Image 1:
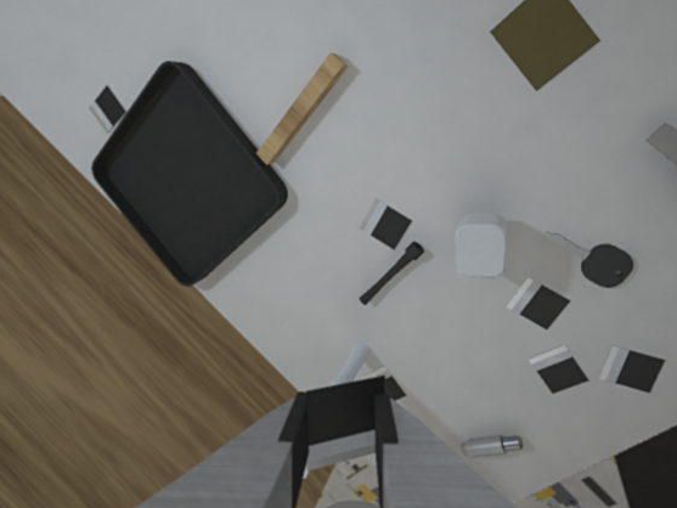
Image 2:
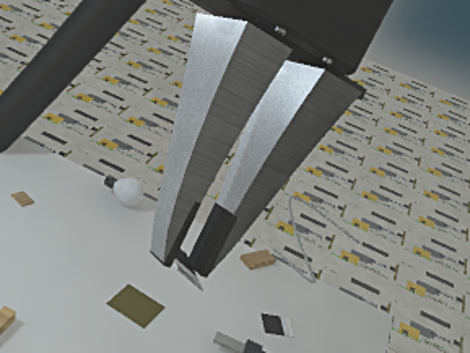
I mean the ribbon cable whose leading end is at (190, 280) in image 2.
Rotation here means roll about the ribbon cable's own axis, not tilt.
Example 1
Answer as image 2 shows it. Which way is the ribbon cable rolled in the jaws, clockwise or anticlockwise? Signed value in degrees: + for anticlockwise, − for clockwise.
-21

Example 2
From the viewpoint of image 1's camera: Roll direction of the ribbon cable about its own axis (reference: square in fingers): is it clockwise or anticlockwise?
anticlockwise
